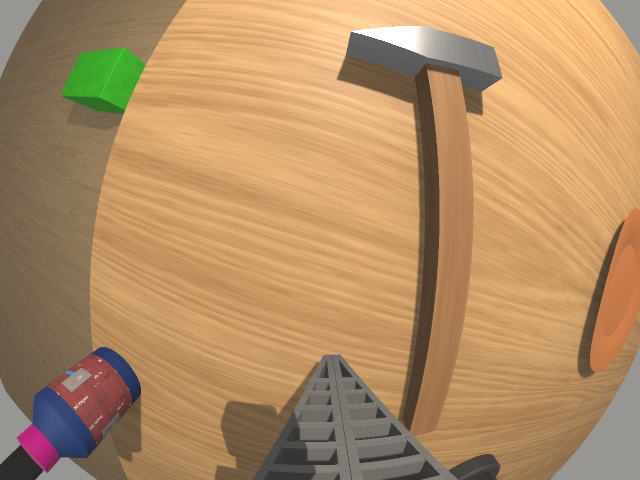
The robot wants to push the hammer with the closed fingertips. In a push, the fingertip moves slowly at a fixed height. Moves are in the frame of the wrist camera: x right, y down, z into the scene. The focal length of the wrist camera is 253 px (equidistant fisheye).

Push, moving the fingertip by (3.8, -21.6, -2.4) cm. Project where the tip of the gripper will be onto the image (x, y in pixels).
(391, 4)

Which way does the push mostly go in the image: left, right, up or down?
up

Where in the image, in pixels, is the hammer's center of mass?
(444, 82)

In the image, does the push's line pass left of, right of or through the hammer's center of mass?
Left of it

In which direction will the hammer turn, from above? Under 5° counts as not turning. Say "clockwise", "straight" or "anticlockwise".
clockwise
